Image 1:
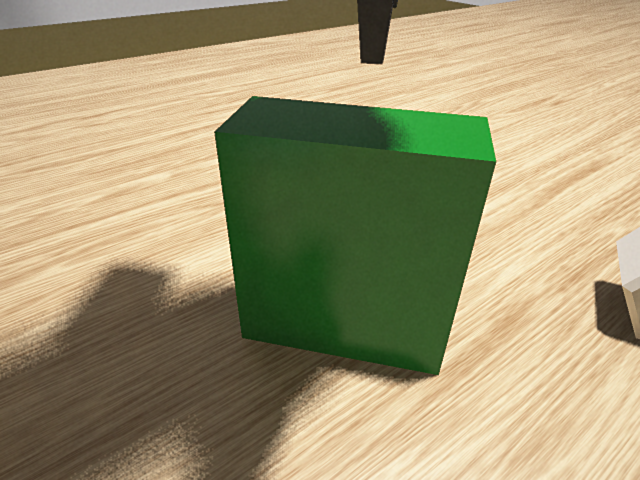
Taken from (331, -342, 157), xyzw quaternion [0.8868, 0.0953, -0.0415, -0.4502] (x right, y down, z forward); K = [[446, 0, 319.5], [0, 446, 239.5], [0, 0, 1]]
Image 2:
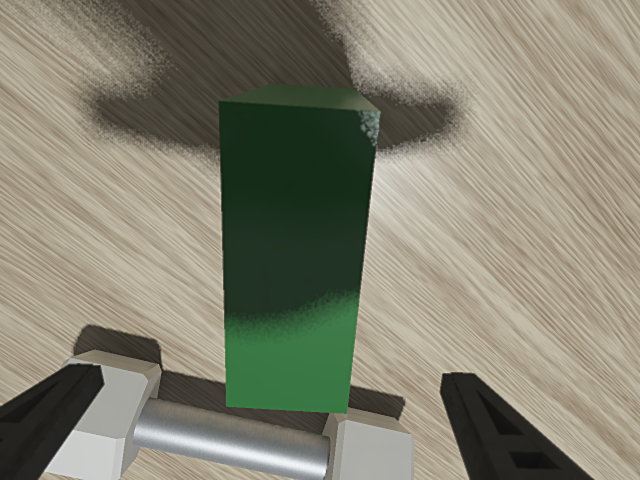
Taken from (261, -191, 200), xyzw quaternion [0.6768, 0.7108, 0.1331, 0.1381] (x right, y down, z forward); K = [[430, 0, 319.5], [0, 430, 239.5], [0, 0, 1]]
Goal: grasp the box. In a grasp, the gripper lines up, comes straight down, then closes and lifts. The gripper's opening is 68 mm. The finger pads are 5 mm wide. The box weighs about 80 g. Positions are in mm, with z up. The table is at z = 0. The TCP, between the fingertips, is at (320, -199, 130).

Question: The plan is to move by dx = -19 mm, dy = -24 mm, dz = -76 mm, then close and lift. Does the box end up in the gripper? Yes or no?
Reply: No
